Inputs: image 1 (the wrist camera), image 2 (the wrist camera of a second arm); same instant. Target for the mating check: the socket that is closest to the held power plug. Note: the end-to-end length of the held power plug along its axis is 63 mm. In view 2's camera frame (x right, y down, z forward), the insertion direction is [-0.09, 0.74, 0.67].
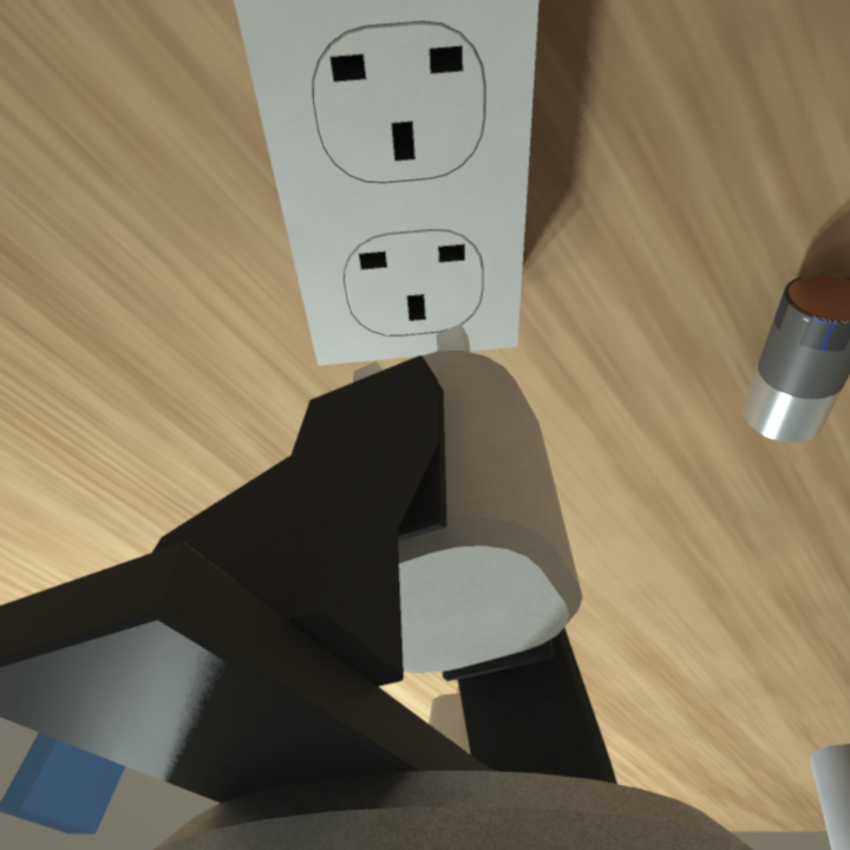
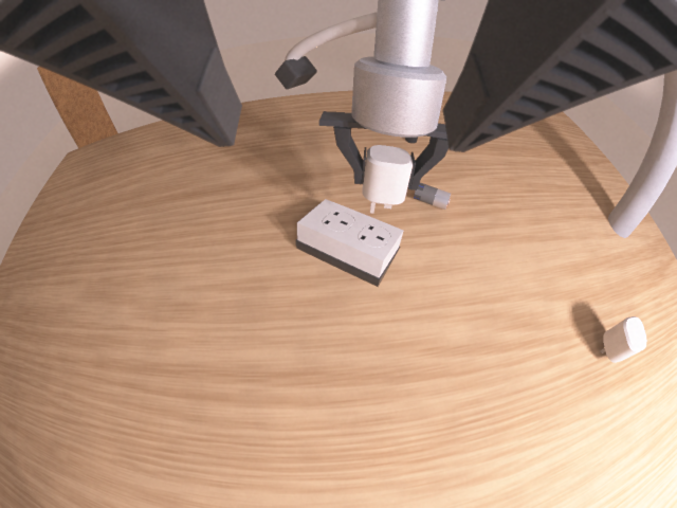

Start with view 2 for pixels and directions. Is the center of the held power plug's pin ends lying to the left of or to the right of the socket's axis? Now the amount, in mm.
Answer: Right, 0.1 mm

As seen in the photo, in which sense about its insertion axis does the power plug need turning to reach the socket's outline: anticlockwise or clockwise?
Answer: clockwise

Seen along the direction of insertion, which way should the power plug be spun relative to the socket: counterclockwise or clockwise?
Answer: It should be spun clockwise.

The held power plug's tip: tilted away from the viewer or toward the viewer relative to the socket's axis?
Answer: Away

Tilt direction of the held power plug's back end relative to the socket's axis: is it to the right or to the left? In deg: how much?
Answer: Left, 1°

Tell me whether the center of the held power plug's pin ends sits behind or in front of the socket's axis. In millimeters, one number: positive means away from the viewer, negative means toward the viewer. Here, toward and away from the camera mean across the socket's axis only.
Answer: 0.4

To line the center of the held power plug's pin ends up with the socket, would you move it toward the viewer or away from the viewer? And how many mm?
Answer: Toward, 0.4 mm
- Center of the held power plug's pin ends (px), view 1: (428, 379)
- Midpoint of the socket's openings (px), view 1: (414, 286)
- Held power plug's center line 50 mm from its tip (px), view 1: (441, 552)
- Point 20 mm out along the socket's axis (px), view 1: (420, 327)
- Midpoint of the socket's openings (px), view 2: (374, 235)
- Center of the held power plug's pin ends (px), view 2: (380, 206)
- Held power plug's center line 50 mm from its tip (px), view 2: (388, 166)
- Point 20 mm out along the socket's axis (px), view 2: (377, 222)
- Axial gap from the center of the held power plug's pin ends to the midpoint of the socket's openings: 41.0 mm
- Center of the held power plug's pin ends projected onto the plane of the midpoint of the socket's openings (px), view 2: (374, 235)
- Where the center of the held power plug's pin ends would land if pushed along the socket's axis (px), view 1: (416, 286)

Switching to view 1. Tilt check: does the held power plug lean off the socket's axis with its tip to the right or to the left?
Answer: Right

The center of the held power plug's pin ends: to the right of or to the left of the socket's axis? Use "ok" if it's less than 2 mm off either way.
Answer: ok
